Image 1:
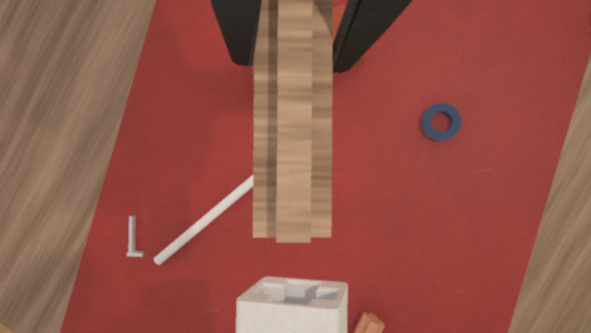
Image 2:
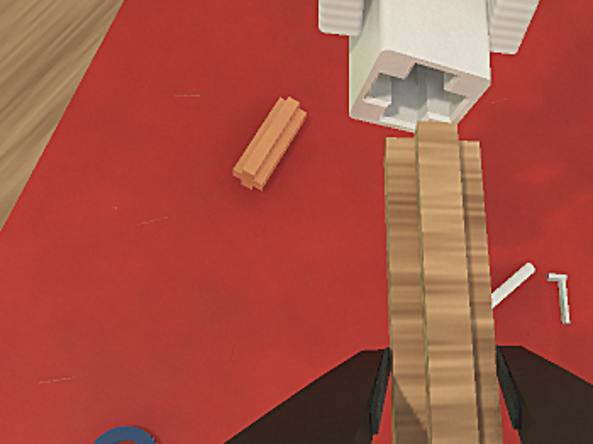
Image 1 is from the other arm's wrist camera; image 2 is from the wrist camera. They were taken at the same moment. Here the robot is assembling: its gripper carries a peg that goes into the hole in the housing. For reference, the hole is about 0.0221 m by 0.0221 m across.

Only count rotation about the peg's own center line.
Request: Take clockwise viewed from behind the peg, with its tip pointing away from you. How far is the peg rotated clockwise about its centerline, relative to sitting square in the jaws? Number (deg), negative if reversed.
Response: 8
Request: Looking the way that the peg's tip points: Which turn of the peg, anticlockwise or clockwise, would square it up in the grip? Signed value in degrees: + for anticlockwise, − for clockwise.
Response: 8
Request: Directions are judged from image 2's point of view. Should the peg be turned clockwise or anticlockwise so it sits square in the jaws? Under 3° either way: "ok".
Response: Anticlockwise
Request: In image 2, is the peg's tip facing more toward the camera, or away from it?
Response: Away
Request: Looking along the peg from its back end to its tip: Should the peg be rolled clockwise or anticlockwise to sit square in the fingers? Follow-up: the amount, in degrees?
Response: Anticlockwise, 8°
